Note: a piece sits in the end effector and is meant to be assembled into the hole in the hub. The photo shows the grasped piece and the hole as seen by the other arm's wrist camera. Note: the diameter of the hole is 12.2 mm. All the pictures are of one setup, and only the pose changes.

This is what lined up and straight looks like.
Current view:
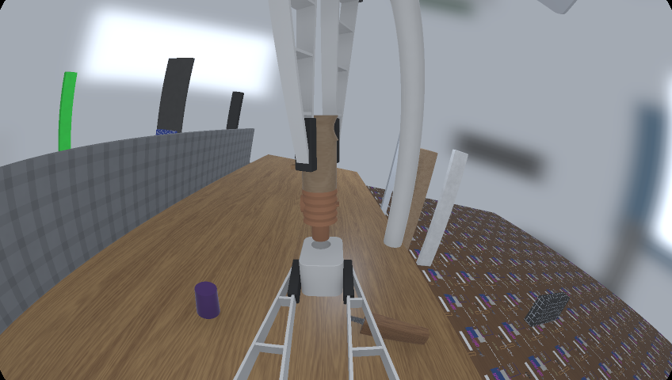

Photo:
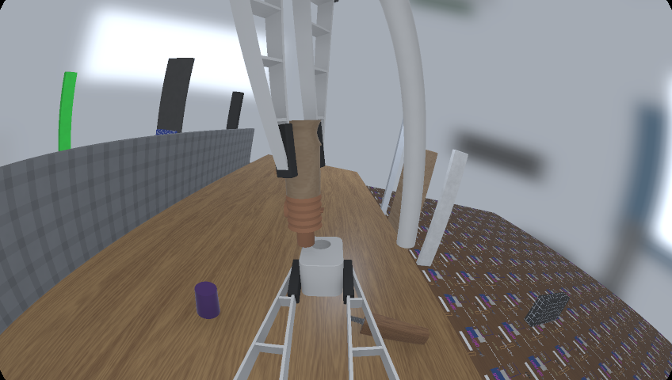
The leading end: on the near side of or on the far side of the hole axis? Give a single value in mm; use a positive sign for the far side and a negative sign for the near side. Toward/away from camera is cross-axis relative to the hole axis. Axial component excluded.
-2
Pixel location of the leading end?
(306,243)
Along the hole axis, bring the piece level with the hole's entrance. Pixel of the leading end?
(306,246)
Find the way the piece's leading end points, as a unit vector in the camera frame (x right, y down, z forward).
[0.00, 0.96, 0.29]

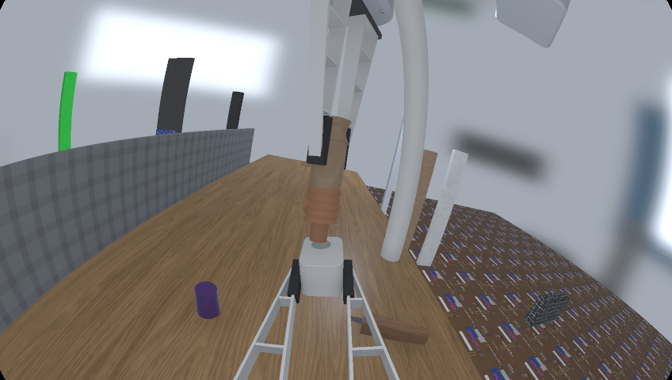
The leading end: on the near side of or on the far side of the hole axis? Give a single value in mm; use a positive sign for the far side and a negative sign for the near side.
-3
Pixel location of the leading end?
(317,240)
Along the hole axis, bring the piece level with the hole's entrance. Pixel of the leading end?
(318,246)
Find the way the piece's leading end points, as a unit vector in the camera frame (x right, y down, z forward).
[-0.13, 0.99, 0.05]
